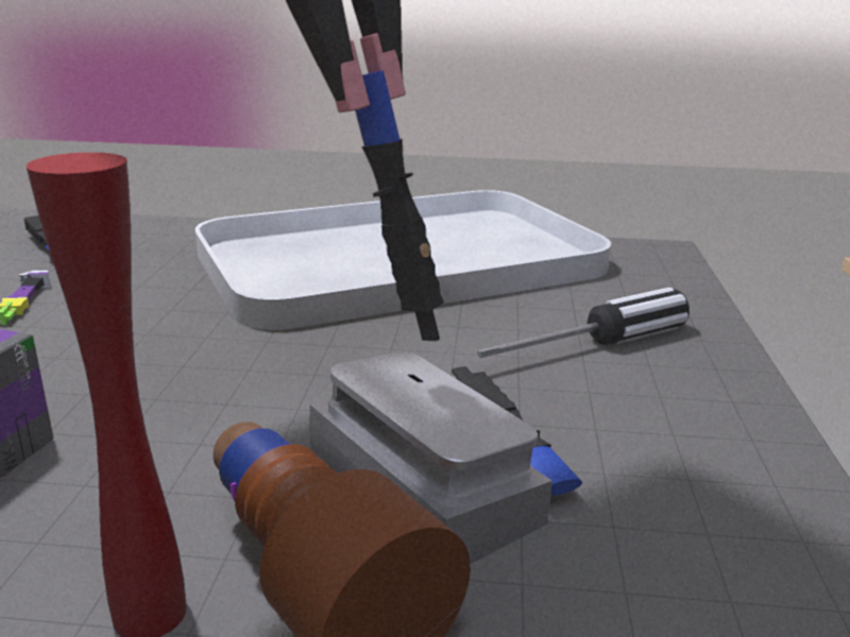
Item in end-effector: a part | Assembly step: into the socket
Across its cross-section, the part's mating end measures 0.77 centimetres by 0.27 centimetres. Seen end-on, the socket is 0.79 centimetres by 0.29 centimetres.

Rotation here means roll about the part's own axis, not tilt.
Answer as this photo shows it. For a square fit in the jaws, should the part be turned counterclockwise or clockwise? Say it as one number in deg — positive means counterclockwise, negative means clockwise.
-16
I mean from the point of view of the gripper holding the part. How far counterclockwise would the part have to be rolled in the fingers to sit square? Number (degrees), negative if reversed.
-16
